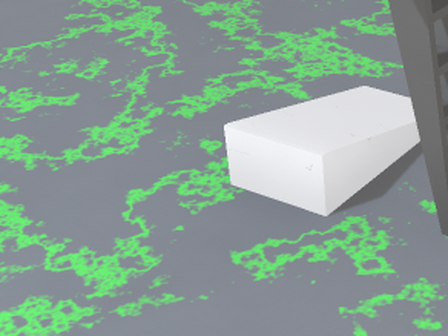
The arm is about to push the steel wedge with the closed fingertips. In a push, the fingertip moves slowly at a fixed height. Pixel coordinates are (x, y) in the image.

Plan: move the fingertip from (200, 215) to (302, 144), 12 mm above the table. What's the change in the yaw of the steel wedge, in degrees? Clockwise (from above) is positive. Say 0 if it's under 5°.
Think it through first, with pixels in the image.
In the image, it goes mostly right.
The center of mass is at (329, 141). Projected to the push's height, it's at (328, 127).
The push's line passes through the center of mass.
Pushing right, through the center of mass, slides it with almost no turn.
Answer: 0
